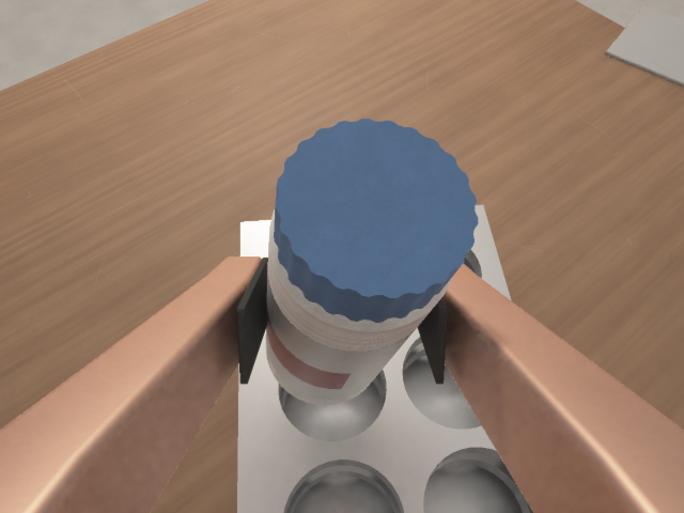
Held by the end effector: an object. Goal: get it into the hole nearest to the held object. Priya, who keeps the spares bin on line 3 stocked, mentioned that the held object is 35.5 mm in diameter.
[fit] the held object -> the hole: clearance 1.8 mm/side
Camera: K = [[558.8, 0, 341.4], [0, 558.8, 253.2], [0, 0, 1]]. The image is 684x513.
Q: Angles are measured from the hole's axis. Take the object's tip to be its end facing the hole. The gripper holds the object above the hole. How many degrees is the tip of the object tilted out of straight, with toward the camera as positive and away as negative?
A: -9°
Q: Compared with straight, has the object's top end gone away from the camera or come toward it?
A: Toward
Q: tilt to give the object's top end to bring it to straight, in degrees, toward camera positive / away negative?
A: -9°
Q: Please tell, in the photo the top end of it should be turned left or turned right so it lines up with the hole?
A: left
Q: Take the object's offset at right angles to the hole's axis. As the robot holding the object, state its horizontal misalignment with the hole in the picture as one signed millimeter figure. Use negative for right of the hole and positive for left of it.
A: +2.1 mm
